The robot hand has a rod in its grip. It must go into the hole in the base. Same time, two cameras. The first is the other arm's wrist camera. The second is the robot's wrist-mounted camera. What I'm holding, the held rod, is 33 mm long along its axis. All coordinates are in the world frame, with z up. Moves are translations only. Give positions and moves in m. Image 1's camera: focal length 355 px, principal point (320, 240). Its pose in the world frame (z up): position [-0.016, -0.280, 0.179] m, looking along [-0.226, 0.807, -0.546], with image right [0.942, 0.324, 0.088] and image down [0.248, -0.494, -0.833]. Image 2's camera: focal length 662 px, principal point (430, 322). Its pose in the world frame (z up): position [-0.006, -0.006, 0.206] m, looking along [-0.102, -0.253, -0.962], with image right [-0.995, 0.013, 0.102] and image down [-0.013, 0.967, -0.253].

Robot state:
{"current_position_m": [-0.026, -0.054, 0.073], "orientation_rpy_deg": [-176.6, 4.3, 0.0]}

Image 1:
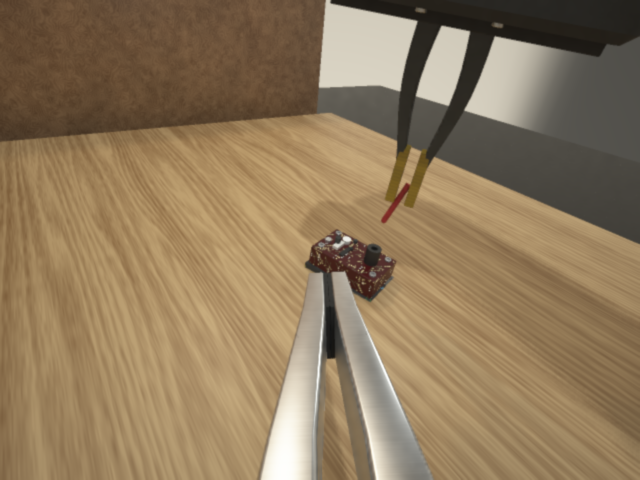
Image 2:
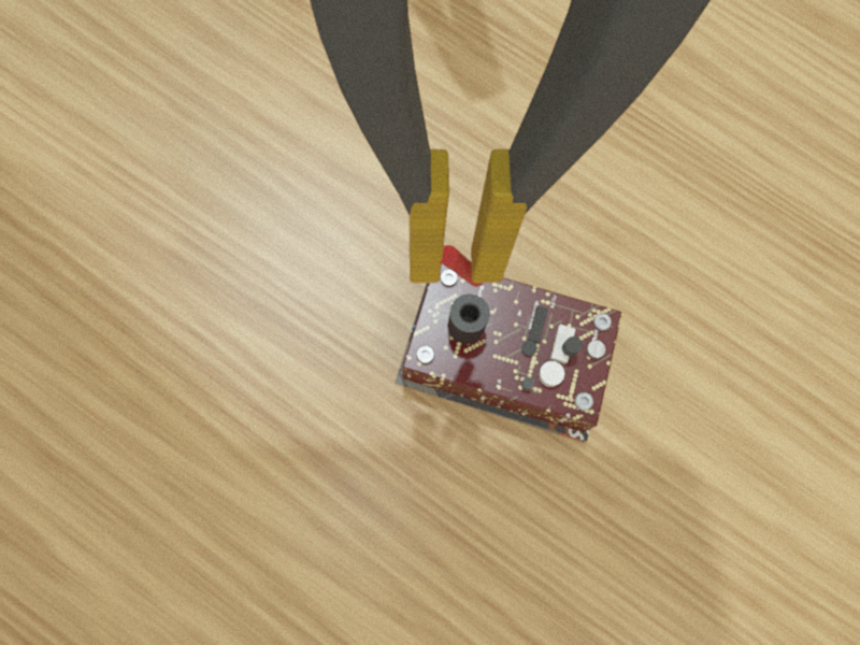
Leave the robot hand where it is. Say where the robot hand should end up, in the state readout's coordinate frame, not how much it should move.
[-0.026, -0.054, 0.073]
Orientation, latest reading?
[-176.6, 4.3, 0.0]
